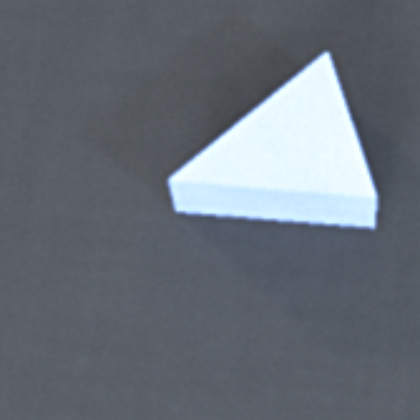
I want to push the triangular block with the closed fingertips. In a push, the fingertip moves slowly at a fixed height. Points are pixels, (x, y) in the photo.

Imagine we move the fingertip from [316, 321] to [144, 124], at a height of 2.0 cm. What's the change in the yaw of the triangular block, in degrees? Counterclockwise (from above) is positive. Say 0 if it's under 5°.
-32
